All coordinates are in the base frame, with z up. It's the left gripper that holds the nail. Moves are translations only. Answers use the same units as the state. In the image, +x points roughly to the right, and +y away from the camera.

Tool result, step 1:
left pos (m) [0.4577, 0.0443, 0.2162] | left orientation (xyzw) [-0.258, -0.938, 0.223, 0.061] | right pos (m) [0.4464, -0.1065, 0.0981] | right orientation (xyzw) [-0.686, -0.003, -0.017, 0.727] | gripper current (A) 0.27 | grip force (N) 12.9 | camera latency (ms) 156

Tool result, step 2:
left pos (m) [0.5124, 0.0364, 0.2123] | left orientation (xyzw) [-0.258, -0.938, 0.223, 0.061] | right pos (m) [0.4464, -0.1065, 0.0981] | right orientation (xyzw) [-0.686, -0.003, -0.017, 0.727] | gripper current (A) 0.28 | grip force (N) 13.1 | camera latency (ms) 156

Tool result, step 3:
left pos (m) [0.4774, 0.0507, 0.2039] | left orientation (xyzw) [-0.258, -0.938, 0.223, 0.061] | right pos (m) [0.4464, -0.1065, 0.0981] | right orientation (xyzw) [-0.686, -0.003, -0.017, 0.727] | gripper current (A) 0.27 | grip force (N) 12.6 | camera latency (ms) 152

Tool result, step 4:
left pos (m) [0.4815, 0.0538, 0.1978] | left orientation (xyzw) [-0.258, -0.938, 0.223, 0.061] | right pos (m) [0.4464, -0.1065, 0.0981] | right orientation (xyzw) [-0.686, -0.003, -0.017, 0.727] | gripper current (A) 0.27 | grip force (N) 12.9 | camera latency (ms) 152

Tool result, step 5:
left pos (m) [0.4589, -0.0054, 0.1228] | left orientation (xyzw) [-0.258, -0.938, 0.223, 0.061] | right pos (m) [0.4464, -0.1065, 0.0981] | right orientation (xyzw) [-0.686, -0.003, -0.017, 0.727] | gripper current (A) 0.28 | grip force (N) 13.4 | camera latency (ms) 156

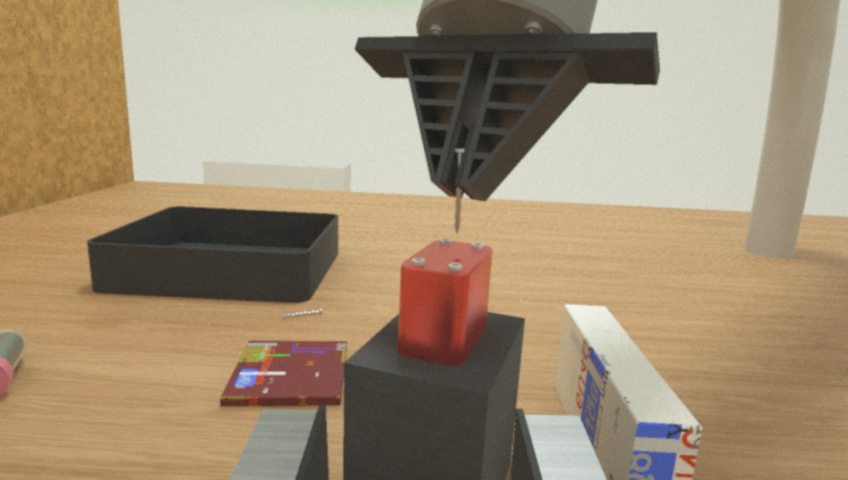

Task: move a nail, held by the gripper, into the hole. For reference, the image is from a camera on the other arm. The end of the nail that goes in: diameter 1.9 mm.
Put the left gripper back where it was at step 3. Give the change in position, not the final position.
[0.0185, 0.0561, 0.0811]

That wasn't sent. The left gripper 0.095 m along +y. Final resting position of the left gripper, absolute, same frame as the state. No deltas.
[0.4589, 0.0896, 0.1228]

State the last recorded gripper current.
0.28 A
